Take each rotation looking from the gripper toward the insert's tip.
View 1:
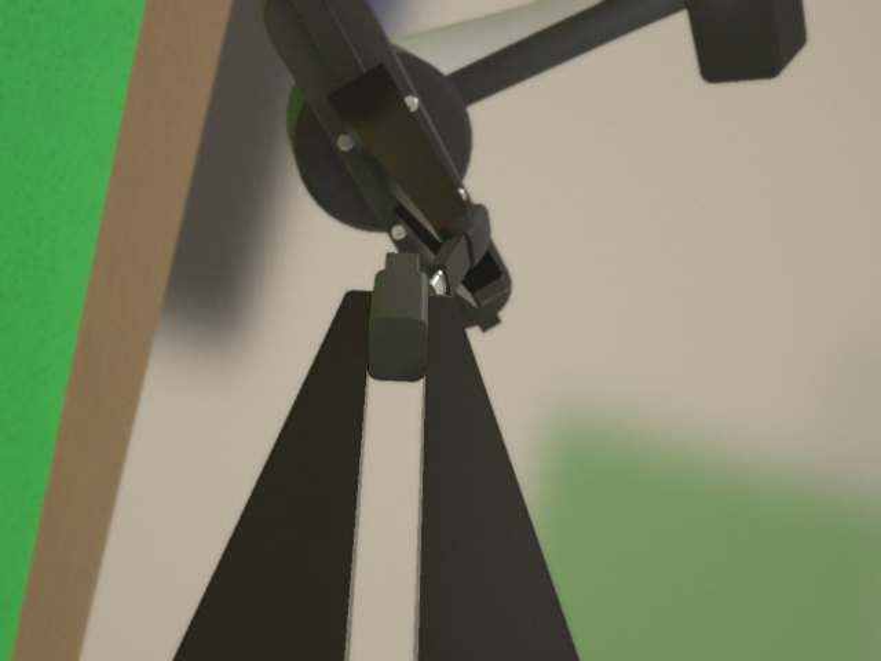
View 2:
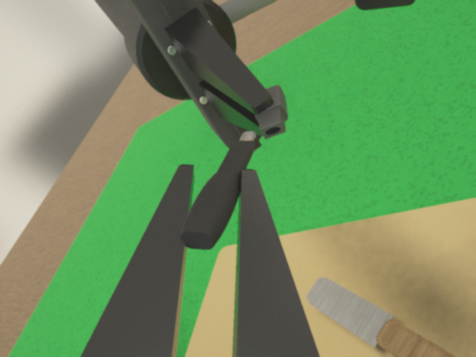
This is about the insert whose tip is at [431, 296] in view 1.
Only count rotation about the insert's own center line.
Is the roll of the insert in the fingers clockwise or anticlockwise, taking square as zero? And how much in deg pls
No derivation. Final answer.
Anticlockwise, 14 degrees
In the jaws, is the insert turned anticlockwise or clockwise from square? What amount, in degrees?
Anticlockwise, 14 degrees
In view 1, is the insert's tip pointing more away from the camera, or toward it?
Toward
